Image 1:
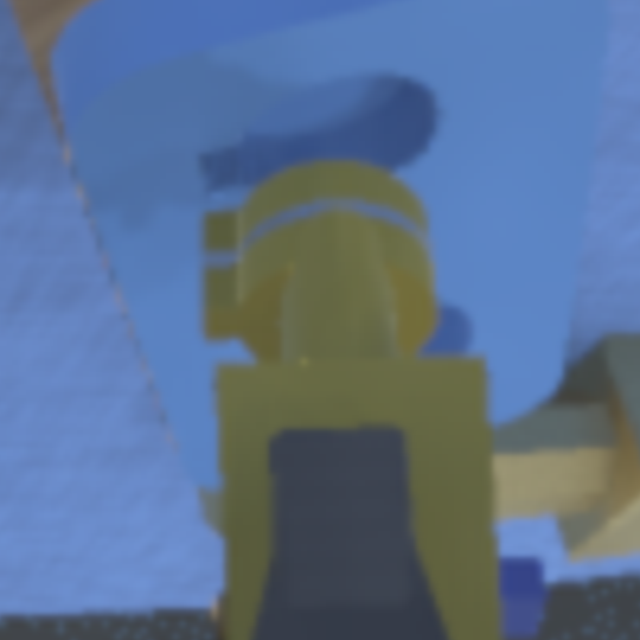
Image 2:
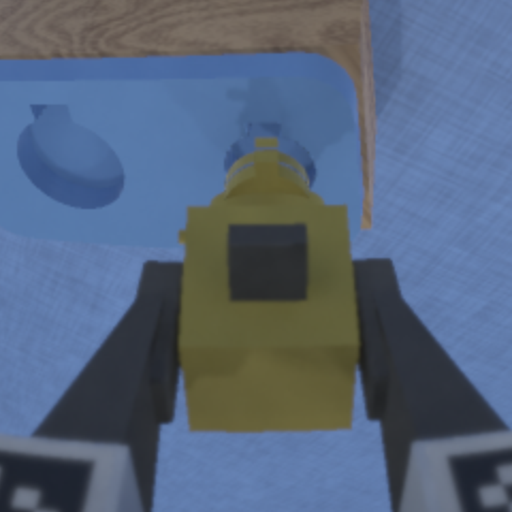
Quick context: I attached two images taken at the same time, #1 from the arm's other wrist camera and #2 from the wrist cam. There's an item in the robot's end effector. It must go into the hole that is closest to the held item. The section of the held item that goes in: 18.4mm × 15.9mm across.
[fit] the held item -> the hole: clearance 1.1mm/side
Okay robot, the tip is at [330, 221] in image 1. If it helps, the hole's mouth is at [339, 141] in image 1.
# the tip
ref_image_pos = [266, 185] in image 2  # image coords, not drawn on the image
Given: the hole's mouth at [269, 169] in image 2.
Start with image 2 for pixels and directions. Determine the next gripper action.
Swing the item's rear end 6.6 degrees to the left and 13.6 degrees further from the camera, pivoting on its tip. Roll it 6.0 degrees anticlockwise, as seen from its rear end. Shift the item 3.0 mm further from the camera. Then push it straight in.
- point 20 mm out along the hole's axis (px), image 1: [403, 347]
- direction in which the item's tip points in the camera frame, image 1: [0.03, -0.74, 0.67]
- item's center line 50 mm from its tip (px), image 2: [269, 375]
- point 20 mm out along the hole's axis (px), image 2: [253, 241]
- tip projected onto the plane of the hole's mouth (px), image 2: [272, 159]
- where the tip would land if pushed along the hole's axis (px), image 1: [306, 143]

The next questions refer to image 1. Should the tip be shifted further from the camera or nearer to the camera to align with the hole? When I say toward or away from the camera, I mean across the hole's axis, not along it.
further

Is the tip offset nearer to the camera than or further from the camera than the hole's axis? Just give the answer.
nearer
